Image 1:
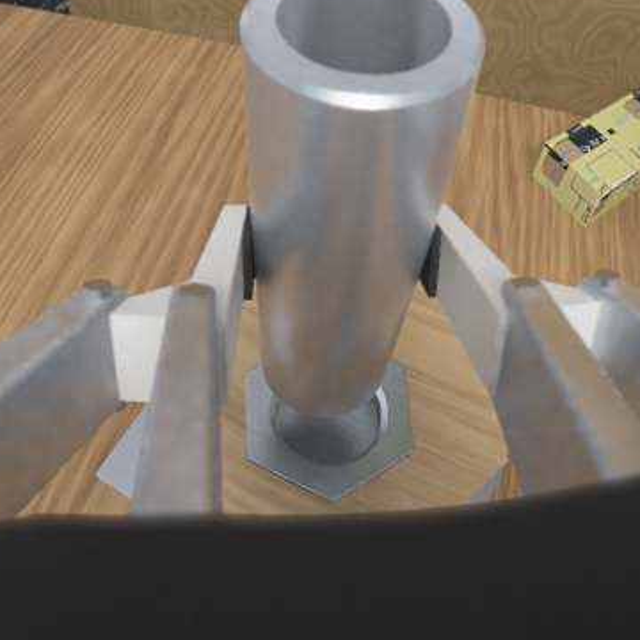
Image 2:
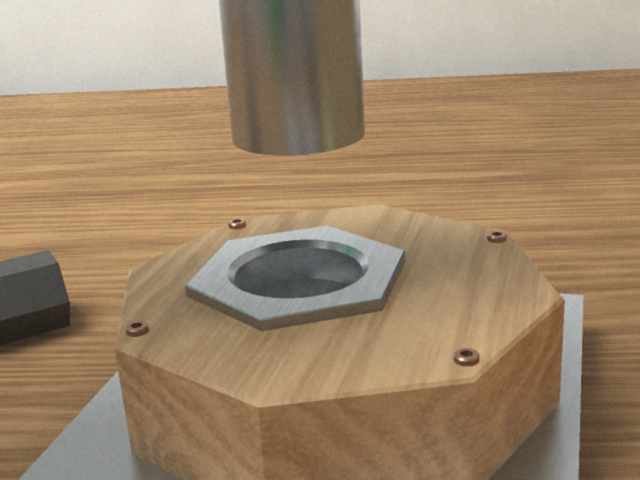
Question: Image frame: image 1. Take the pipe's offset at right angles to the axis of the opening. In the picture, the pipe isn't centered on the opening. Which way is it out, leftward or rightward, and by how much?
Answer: Leftward, 4.3 mm
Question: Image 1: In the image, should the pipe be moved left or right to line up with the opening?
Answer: Right
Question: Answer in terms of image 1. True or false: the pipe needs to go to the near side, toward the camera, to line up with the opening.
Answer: True
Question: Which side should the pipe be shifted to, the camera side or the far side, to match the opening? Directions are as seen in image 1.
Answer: The camera side, 3.0 mm.
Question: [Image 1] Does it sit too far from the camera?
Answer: Yes.
